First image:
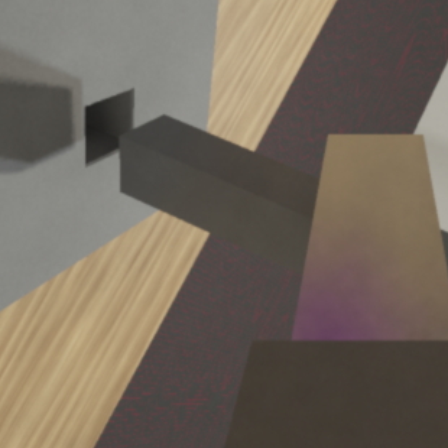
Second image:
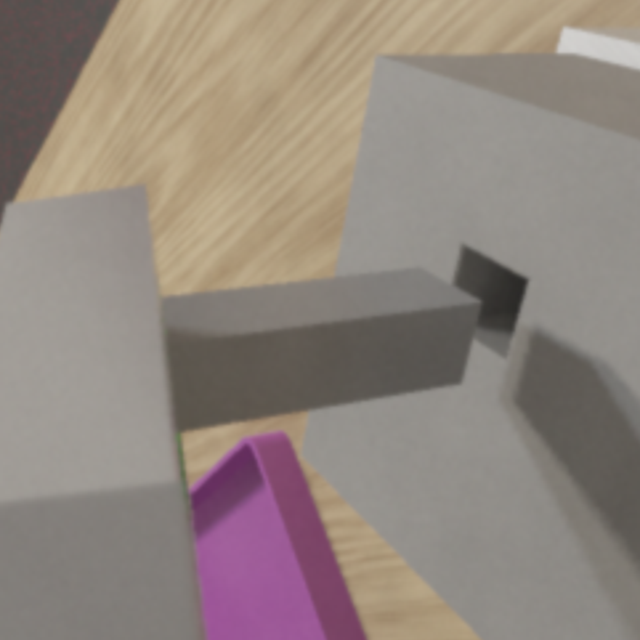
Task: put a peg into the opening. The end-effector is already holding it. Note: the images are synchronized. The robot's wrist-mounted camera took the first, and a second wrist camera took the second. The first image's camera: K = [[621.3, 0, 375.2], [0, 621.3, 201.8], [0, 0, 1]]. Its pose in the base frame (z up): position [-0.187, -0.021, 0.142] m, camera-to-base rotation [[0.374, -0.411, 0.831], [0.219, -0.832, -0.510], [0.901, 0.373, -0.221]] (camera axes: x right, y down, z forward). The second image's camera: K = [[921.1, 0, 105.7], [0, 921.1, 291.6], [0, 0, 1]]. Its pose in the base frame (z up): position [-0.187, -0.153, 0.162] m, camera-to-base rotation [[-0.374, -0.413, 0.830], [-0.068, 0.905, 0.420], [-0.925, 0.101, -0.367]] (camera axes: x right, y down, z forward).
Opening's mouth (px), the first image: [110, 126]
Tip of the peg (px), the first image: [142, 152]
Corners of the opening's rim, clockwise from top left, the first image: [86, 107], [132, 89], [131, 143], [87, 165]
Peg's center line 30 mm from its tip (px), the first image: [261, 204]
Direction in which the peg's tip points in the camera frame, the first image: [-0.90, -0.37, 0.22]
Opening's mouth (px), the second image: [483, 302]
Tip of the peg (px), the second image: [440, 324]
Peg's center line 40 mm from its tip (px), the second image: [214, 356]
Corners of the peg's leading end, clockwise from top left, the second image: [420, 267], [482, 301], [462, 384], [403, 344]
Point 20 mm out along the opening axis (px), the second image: [384, 315]
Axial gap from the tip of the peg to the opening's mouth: 12.7 mm
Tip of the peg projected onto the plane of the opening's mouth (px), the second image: [502, 315]
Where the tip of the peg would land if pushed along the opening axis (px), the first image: [95, 132]

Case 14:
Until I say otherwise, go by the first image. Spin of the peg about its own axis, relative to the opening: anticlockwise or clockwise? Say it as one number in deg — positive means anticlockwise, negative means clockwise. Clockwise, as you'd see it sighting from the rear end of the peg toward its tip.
+1

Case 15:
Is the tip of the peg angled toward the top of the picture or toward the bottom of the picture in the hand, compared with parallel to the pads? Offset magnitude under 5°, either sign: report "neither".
Up

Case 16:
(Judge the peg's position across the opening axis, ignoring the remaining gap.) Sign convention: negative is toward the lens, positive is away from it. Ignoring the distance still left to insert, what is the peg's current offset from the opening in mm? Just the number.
-3.8

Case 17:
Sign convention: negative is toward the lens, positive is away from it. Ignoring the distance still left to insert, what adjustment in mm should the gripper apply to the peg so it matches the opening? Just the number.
3.8

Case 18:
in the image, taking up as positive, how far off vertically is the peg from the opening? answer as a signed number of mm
-2.4 mm

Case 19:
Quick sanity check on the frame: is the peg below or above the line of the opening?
Below
